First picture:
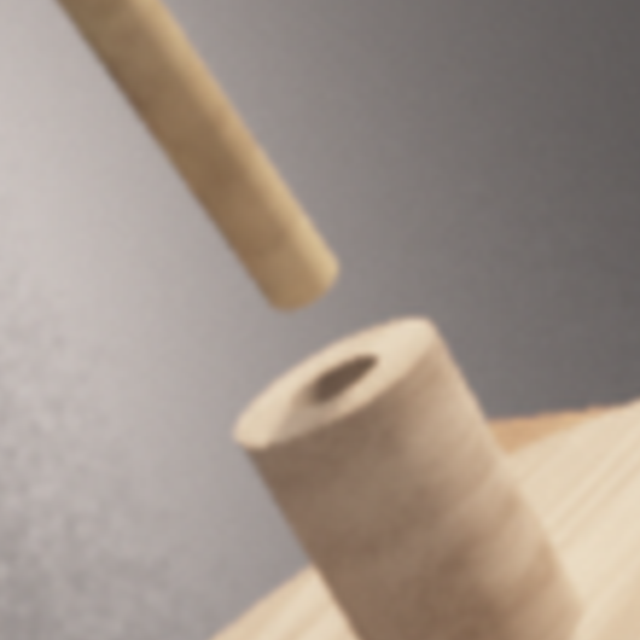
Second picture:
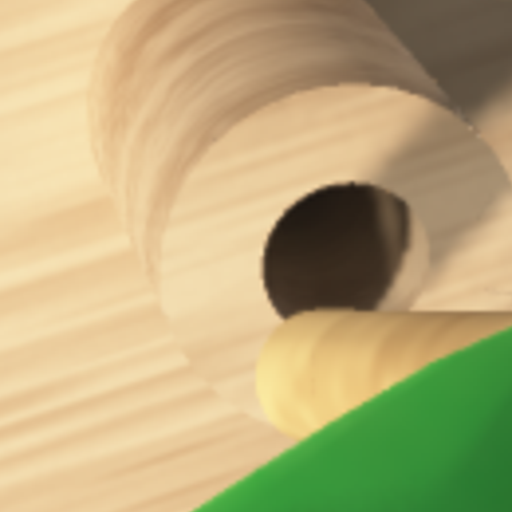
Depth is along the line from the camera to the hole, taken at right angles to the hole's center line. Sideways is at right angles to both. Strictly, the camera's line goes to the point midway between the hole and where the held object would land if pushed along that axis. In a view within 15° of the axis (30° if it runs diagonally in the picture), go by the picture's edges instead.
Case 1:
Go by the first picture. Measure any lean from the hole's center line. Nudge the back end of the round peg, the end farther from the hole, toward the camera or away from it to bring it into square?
Away from it

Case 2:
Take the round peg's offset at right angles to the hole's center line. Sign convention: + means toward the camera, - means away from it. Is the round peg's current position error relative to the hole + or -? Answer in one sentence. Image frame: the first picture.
The error is -.

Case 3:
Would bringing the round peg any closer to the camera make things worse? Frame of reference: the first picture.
No

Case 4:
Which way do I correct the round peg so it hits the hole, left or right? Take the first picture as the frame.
left

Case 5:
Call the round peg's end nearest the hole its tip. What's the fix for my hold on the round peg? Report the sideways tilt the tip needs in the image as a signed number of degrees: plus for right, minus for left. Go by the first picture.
-4°
